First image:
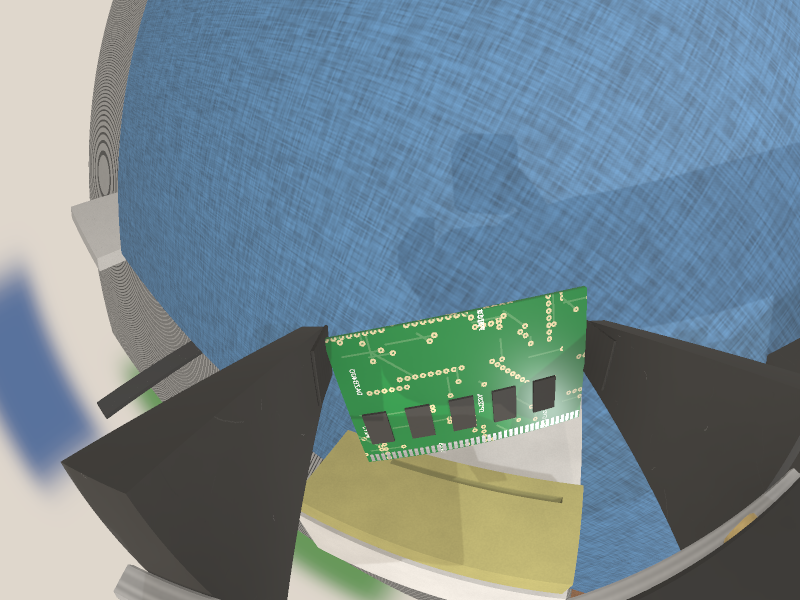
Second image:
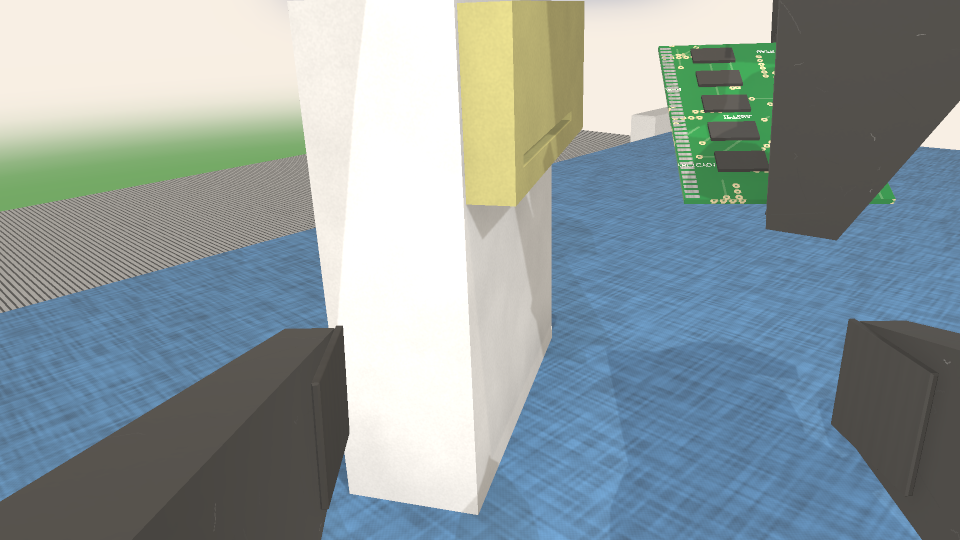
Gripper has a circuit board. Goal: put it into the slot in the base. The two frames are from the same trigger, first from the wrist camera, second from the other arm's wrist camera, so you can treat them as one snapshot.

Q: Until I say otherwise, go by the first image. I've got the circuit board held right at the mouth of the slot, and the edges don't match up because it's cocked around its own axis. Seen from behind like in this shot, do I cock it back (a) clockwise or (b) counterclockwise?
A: a
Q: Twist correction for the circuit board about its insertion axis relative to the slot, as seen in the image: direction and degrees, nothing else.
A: clockwise 26°
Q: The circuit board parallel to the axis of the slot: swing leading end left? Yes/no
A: yes
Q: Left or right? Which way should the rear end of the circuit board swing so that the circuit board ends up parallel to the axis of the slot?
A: right
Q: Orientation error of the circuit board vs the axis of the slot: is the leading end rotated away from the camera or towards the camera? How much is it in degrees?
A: 2 degrees towards
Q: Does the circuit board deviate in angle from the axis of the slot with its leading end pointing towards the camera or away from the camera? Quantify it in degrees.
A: 2 degrees towards
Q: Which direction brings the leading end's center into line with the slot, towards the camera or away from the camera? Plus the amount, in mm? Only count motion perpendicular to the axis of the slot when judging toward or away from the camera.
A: 6 mm away
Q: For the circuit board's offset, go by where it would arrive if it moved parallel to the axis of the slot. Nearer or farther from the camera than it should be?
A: nearer
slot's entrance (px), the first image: (474, 483)
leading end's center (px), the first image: (477, 443)
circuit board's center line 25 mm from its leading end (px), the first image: (470, 389)
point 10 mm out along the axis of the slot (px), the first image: (476, 471)
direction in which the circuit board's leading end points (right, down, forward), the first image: [0.19, 0.92, 0.34]
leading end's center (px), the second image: (669, 115)
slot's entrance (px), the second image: (551, 134)
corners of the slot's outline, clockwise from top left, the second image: (523, 154), (571, 110), (571, 120), (523, 167)
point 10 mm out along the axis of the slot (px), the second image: (583, 134)
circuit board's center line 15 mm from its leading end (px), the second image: (721, 114)
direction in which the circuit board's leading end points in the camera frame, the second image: [-0.99, -0.01, 0.12]
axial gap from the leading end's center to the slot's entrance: 36 mm
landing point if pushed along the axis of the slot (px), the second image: (551, 114)
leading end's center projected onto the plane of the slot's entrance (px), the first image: (469, 494)
